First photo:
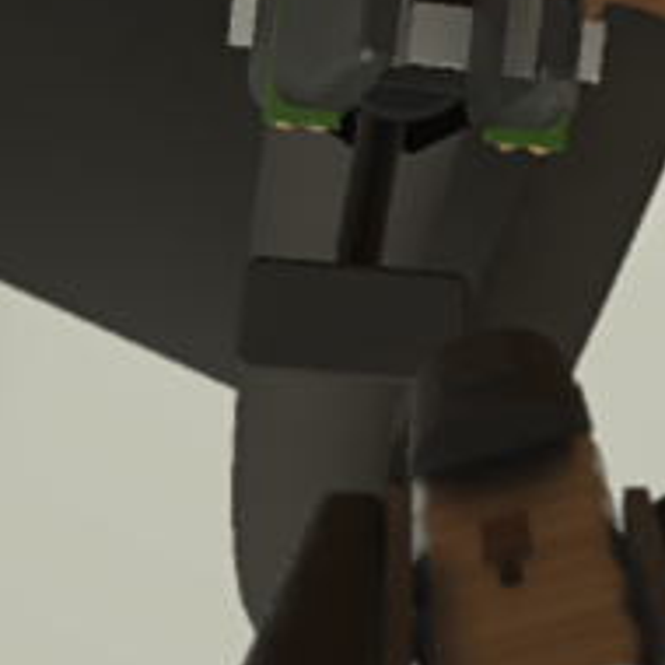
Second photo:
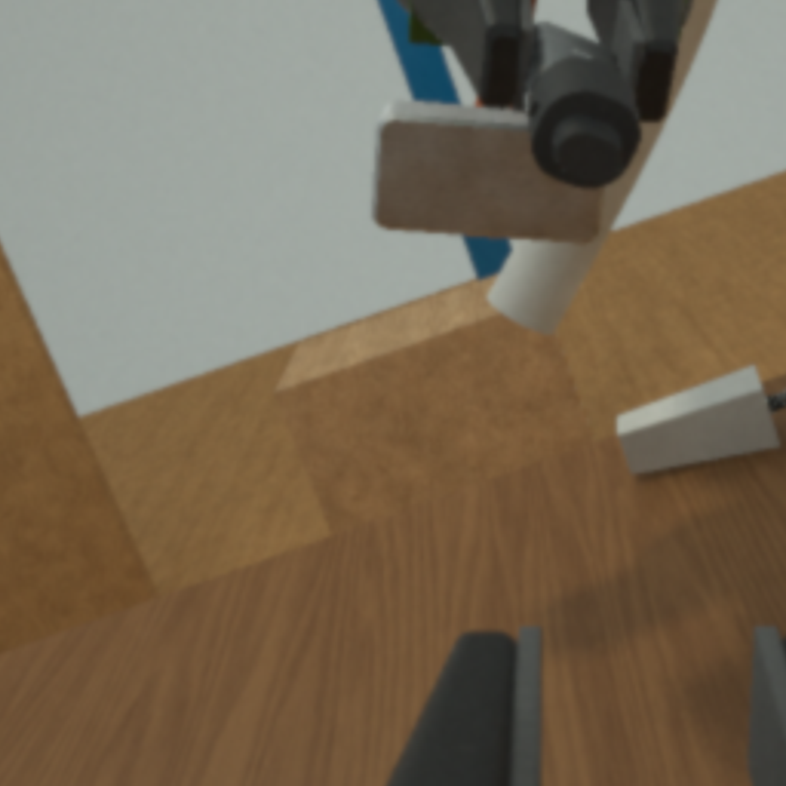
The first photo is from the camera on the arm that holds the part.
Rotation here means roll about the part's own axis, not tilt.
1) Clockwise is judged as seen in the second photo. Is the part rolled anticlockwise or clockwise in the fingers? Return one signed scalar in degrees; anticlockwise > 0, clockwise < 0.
-17
